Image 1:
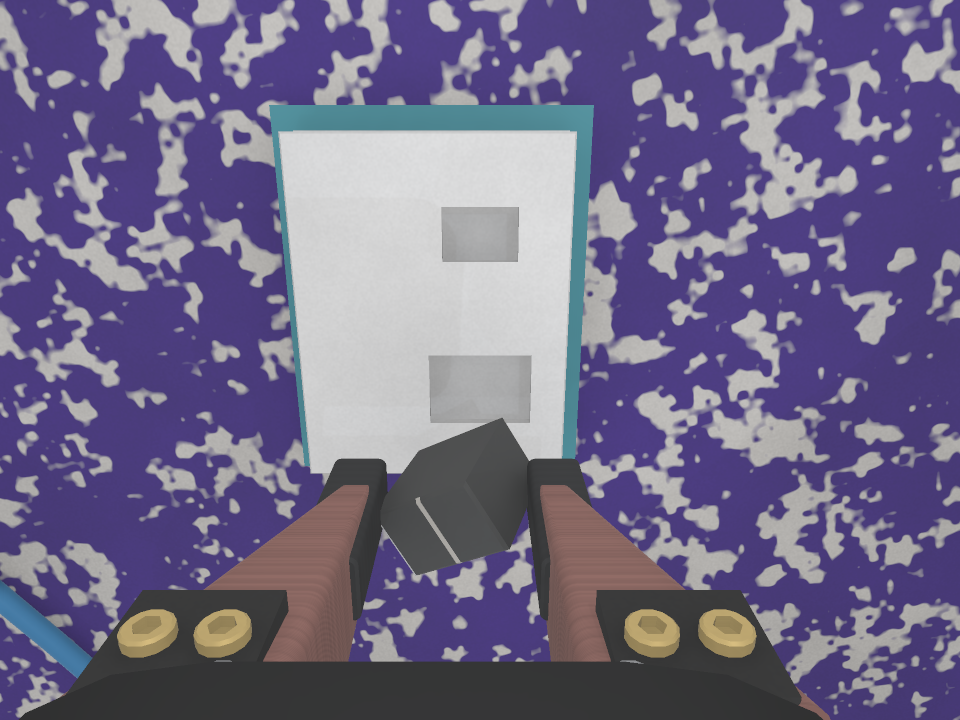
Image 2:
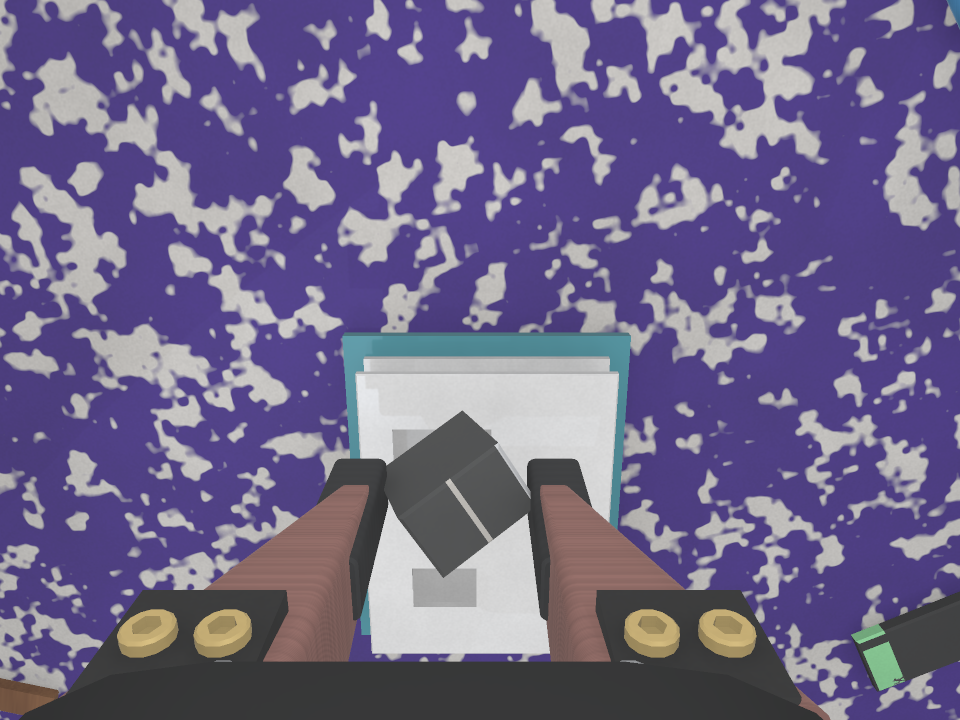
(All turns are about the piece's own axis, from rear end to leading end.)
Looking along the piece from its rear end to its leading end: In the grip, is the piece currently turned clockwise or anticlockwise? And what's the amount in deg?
anticlockwise, 32 degrees
